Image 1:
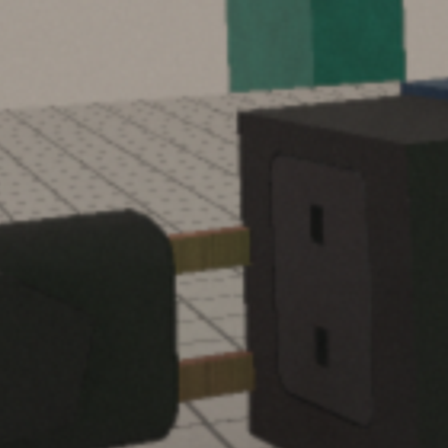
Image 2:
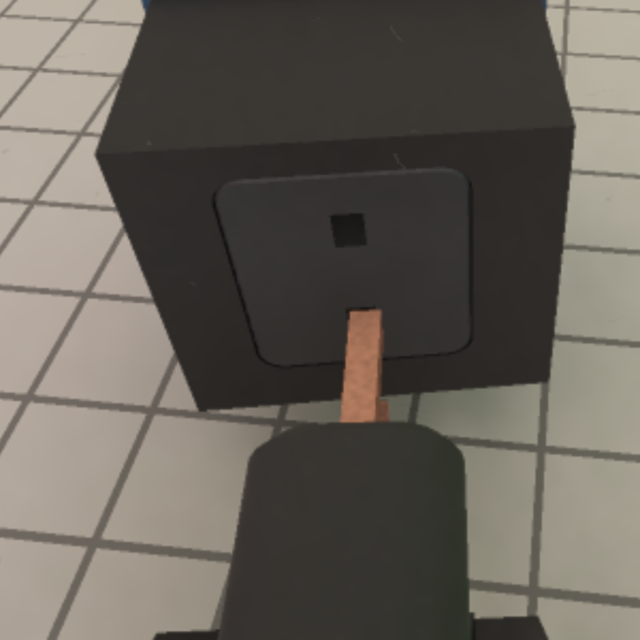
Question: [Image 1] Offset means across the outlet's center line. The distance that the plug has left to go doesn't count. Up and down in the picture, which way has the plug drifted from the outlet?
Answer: Down

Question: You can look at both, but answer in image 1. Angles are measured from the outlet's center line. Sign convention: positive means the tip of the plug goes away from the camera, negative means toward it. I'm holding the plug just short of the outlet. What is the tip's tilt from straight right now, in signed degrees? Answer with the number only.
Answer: -3

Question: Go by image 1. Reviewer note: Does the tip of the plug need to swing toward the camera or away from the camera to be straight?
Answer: The tip needs to swing 3° away from the camera.

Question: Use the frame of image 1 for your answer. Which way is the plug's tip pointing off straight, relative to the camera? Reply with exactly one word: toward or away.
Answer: toward

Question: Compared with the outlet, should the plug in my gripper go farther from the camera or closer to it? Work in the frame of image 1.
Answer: It should go farther from the camera.

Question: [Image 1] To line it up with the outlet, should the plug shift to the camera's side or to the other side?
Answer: the other side

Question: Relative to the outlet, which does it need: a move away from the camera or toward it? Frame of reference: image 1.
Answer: away
